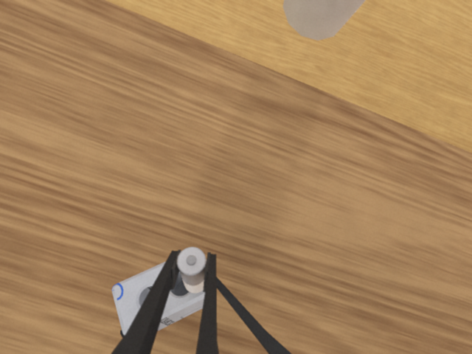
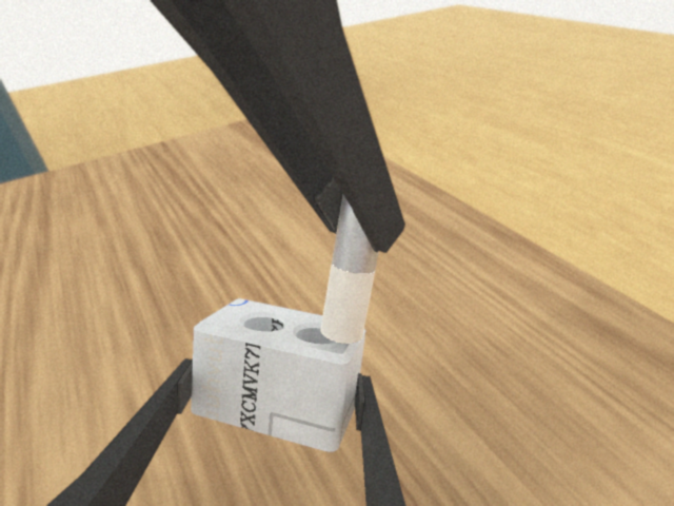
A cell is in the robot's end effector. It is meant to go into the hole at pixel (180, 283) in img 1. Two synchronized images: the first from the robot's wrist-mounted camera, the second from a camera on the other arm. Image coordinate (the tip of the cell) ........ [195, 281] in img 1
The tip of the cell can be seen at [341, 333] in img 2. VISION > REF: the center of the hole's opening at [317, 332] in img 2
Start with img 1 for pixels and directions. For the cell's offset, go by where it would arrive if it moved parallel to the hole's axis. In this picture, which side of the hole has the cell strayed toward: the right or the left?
It has strayed toward the right.
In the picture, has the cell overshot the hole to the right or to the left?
It has overshot to the right.
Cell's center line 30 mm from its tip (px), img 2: [356, 249]
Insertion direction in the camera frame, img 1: [-0.01, 0.51, 0.86]
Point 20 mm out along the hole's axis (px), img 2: [323, 278]
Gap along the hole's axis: 3.2 mm
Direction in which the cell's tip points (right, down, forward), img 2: [-0.16, 0.95, 0.27]
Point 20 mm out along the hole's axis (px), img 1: [175, 276]
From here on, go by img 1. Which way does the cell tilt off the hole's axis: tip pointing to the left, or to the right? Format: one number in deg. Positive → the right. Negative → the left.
-4
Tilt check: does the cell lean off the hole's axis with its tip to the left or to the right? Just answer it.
Left
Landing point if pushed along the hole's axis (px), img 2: [340, 342]
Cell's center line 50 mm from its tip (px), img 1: [191, 260]
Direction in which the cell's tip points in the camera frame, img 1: [-0.07, 0.50, 0.86]
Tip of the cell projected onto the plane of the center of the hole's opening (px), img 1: [196, 282]
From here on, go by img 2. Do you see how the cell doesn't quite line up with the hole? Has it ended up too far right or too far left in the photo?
It's ended up too far right.
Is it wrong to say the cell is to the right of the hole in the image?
No
